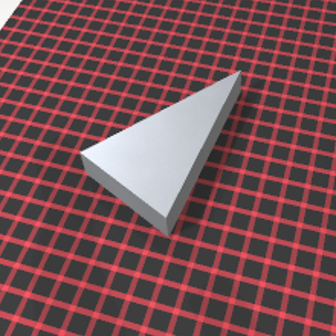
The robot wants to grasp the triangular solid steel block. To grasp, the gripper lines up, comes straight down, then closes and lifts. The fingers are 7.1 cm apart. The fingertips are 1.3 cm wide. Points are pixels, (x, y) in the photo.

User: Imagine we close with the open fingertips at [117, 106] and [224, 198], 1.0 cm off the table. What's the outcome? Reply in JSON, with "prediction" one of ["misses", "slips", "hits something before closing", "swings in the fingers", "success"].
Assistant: {"prediction": "success"}
